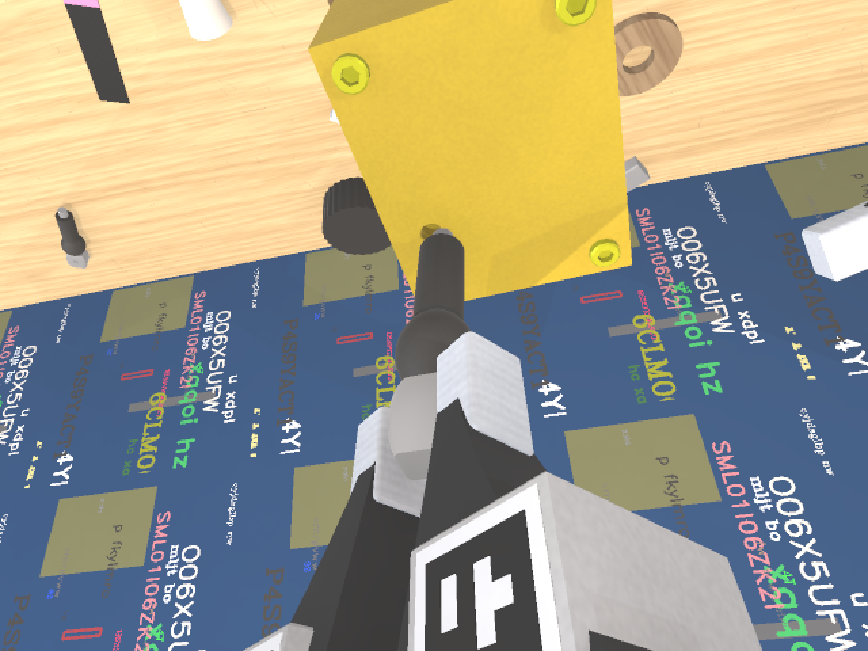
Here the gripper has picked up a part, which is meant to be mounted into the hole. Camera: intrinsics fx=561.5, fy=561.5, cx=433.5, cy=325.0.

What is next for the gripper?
Move the part 2.2 mm left. Then guide it straight in.
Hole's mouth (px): (432, 233)
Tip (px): (442, 236)
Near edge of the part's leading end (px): (443, 227)
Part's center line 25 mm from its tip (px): (438, 319)
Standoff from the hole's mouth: 1.7 mm
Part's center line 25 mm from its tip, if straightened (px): (442, 320)
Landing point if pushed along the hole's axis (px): (442, 232)
